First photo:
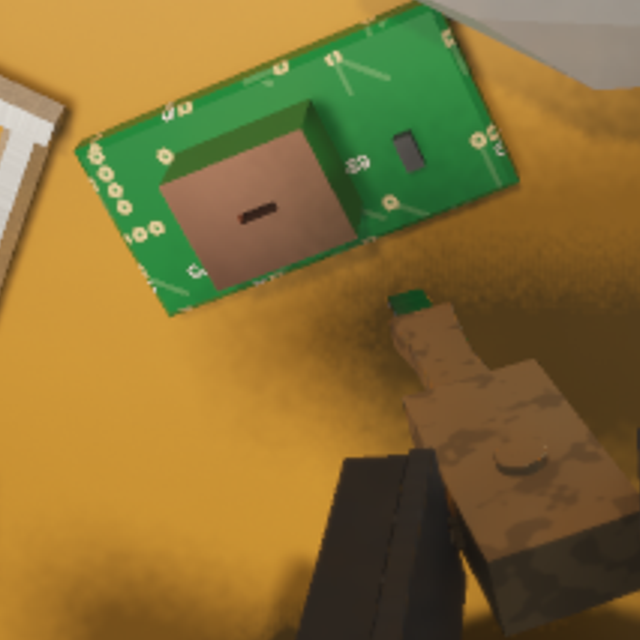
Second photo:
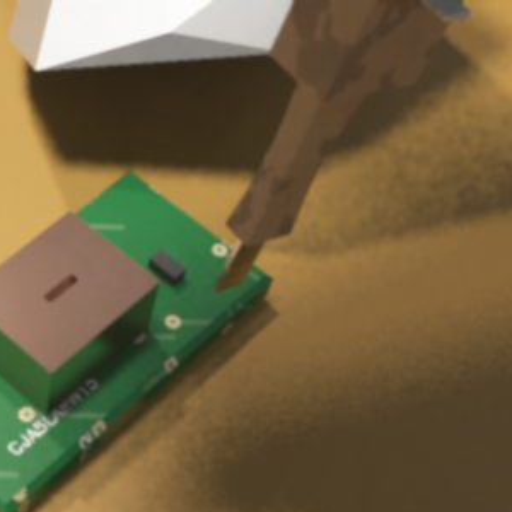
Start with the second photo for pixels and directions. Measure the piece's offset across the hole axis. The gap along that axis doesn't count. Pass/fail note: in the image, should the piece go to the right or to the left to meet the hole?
To the left
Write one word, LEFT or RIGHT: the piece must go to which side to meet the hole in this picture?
LEFT
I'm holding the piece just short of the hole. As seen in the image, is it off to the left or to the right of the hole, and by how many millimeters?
To the right, 19.2 mm
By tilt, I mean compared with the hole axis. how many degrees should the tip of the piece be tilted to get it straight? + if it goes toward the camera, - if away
-13°
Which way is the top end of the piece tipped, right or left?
It's tipped right.
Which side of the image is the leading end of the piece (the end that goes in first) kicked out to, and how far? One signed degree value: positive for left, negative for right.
9°
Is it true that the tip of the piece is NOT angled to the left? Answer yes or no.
no
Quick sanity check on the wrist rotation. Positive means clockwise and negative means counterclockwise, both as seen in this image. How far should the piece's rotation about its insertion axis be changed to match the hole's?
-14°
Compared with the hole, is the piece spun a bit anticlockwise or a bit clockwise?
clockwise
